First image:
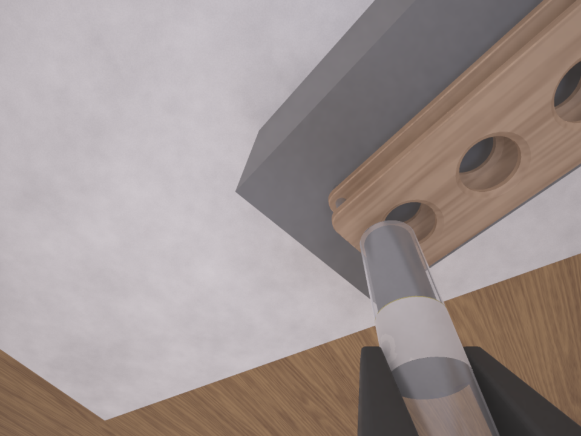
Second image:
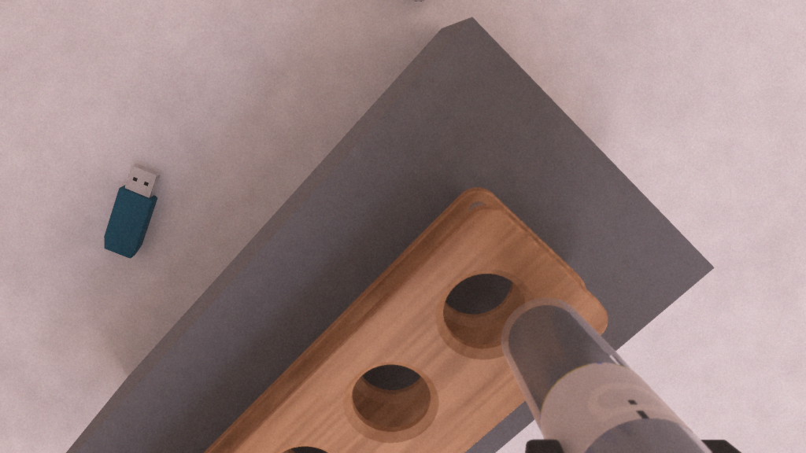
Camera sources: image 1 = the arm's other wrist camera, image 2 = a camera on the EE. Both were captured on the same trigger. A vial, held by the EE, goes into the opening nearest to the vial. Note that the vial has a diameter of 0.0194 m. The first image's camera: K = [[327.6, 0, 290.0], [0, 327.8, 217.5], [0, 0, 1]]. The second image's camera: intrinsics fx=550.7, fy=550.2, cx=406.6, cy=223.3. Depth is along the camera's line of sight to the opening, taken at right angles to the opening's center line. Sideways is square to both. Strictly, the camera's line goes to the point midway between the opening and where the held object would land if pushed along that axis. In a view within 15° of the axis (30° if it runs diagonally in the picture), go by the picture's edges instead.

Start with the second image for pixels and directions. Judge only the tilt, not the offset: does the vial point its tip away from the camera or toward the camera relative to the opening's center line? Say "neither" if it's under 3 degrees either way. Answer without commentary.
Away
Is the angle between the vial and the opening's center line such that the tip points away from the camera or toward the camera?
Away
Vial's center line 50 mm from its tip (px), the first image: [428, 377]
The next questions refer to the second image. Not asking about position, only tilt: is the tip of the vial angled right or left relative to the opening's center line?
Left
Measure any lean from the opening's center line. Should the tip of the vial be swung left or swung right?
It should be swung right.
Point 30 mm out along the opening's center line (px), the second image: [509, 389]
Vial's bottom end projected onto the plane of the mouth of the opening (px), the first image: [381, 226]
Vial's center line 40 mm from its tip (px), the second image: [612, 438]
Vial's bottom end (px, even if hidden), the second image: [542, 336]
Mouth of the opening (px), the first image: [411, 228]
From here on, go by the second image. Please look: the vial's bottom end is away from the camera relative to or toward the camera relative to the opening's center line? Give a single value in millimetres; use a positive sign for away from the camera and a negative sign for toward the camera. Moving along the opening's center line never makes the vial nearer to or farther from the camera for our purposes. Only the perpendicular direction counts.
+5.0
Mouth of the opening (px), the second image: [485, 315]
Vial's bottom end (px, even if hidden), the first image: [386, 240]
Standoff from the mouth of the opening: 9.3 mm
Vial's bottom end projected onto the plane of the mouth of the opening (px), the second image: [533, 317]
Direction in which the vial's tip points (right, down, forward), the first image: [0.04, -0.59, 0.80]
